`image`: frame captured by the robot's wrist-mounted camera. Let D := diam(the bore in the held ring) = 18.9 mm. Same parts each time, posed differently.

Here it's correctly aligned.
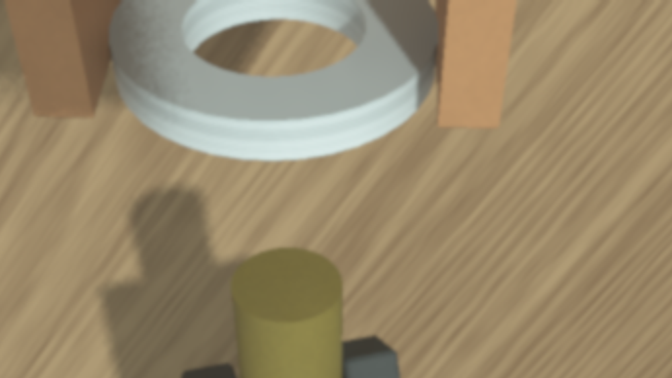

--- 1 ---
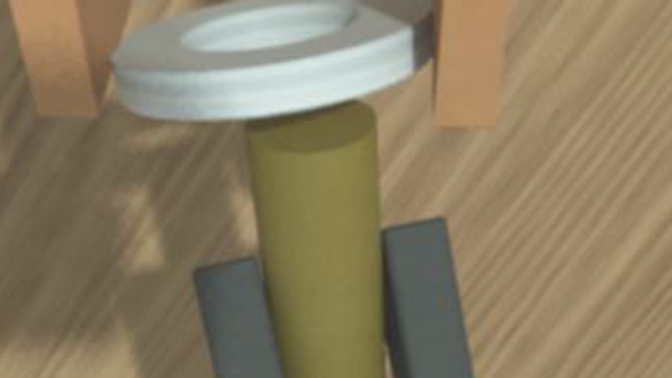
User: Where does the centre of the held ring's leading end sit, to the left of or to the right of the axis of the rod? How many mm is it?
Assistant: Left, 3 mm
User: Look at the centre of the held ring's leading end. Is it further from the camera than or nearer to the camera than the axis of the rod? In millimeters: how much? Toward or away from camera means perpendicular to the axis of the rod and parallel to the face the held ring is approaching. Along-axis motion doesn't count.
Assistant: Further, 2 mm
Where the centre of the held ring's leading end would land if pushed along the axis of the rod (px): [281, 116]

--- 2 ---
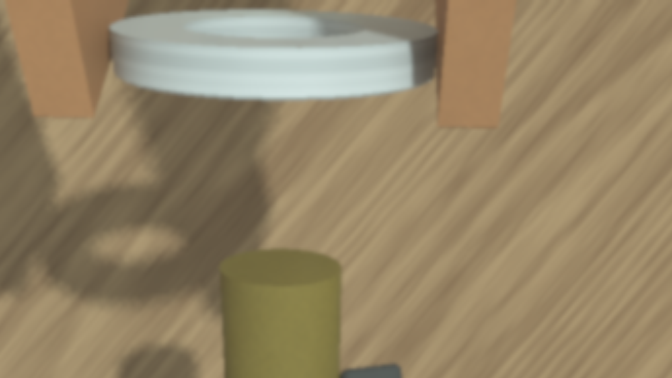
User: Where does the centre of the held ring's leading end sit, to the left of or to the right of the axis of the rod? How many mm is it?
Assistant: 0 mm
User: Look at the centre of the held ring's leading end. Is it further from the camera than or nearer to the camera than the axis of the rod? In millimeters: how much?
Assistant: Nearer, 2 mm
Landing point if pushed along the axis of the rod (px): [278, 270]

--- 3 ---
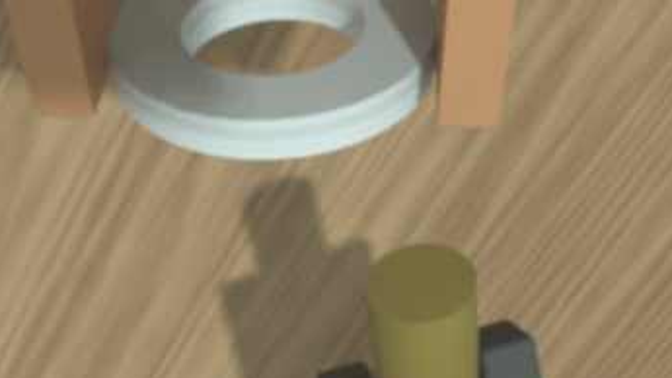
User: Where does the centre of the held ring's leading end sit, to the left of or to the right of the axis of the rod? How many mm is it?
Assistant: Left, 13 mm
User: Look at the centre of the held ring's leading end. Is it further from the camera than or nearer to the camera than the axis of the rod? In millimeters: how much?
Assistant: Further, 3 mm
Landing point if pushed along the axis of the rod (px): [316, 280]
